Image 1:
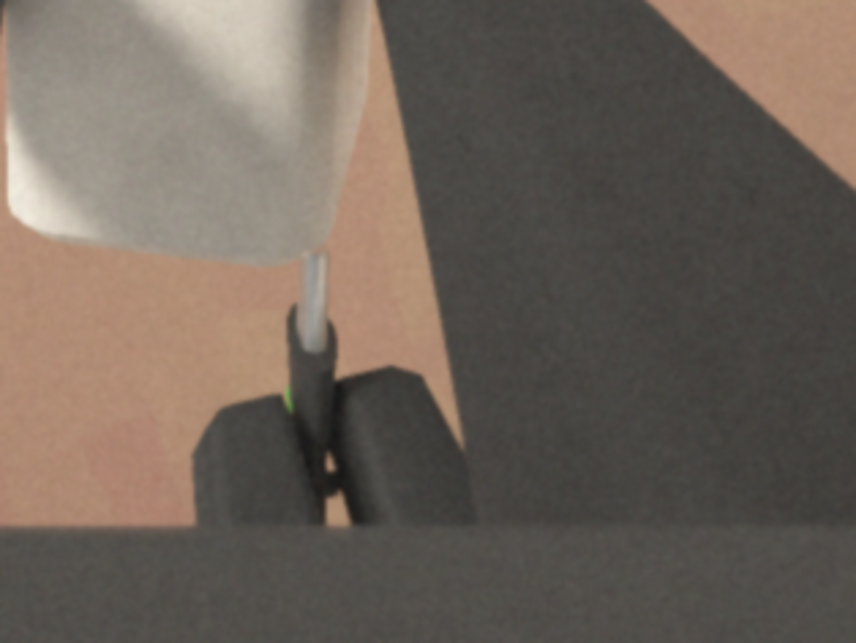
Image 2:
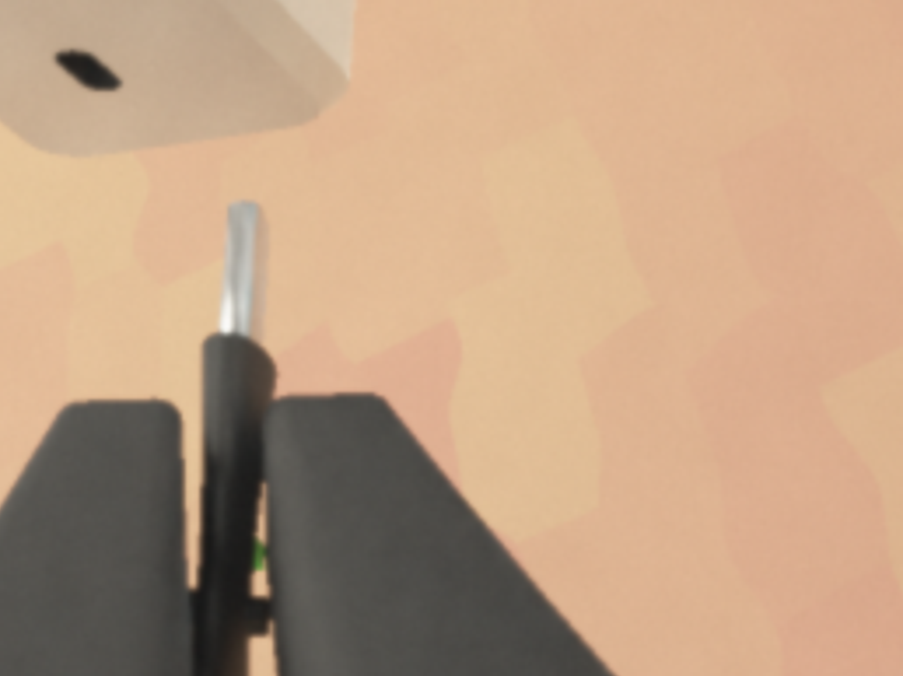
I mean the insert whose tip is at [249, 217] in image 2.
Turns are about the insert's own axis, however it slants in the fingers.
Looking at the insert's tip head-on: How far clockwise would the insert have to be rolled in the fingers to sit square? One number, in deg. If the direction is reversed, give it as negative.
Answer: -10
